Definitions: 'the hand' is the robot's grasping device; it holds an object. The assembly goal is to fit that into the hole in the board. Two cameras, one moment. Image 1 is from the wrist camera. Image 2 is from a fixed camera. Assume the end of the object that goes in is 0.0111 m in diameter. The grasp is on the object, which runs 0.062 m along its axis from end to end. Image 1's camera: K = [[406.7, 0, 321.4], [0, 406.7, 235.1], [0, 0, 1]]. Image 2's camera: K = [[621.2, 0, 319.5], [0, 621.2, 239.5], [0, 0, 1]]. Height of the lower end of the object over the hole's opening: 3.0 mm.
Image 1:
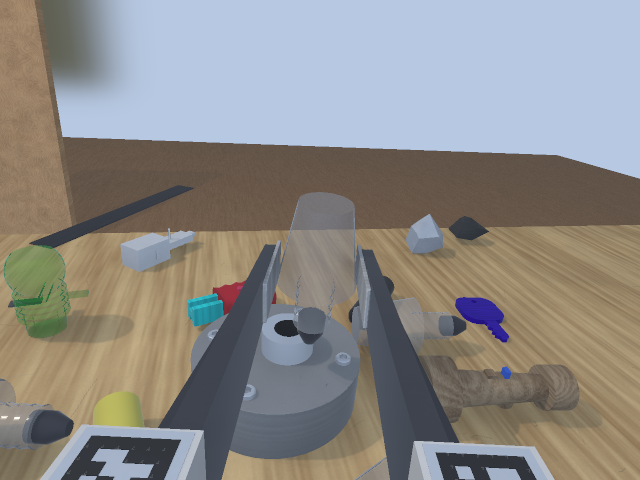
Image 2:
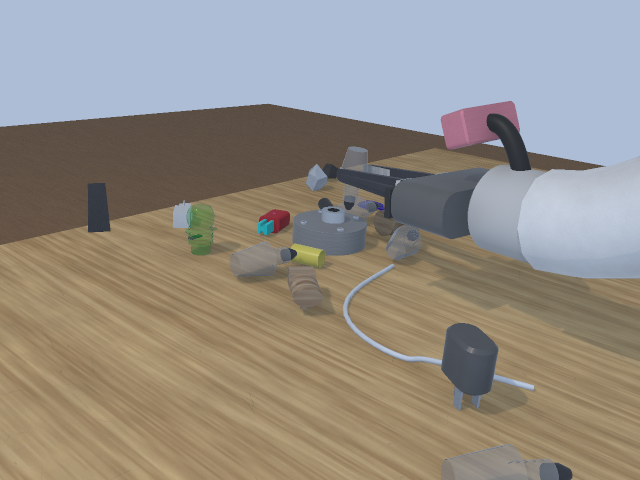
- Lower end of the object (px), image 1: [309, 340]
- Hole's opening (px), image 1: [288, 328]
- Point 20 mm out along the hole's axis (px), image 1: [290, 288]
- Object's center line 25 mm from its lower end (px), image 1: [315, 290]
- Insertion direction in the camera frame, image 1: [-0.08, 0.92, 0.38]
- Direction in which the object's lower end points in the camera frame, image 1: [-0.11, 0.88, 0.46]
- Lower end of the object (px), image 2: [348, 209]
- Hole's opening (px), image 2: [333, 209]
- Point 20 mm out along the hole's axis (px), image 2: [334, 190]
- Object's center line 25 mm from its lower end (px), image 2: [352, 185]
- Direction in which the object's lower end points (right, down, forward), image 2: [-0.14, 0.91, 0.38]
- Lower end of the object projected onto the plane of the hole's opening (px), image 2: [347, 211]
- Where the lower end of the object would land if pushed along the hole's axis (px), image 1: [308, 345]

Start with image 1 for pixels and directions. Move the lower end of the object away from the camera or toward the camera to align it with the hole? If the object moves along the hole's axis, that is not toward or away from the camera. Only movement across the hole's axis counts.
Away

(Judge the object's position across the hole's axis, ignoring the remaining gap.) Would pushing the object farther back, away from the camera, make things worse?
No

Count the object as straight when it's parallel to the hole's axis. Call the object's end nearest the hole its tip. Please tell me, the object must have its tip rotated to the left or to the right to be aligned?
To the right.

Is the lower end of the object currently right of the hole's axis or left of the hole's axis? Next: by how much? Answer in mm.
9.3 mm right

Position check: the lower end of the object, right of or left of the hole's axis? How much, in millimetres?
9.3 mm right

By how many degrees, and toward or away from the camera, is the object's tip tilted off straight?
5 degrees, away from the camera.
